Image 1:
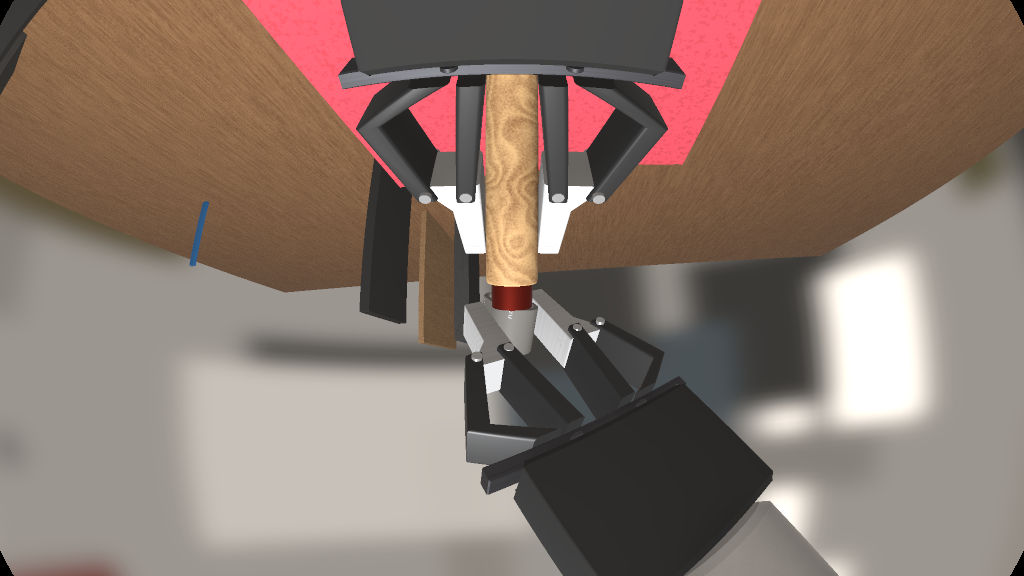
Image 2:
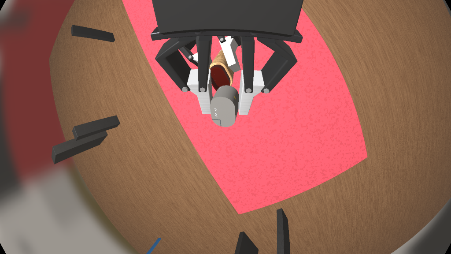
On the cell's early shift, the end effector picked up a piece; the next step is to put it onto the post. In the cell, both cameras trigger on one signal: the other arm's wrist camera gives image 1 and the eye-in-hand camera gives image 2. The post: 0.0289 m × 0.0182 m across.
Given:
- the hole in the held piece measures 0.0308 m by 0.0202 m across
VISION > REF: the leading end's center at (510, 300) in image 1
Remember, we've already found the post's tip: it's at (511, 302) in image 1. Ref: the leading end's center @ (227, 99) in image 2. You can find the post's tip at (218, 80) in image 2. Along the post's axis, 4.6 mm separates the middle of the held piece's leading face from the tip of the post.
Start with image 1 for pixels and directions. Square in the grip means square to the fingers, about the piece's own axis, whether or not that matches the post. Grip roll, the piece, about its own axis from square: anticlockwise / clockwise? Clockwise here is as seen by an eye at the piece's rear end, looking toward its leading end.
anticlockwise
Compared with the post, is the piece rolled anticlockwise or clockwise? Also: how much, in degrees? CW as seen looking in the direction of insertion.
24° clockwise
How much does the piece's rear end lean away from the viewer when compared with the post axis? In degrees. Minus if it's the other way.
0
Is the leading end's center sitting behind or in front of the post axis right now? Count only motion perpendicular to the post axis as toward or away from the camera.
behind
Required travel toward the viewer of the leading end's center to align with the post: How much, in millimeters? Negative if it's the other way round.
23.1
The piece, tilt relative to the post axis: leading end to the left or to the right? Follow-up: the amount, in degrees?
8° right
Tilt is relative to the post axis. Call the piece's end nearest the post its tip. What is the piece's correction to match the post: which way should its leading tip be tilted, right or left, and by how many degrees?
Left, 8 degrees
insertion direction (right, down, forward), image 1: [0.00, -0.98, -0.21]
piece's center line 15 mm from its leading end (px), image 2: (224, 107)
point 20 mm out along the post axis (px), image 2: (216, 87)
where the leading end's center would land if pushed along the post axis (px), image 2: (228, 98)
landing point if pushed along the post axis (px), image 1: (510, 291)
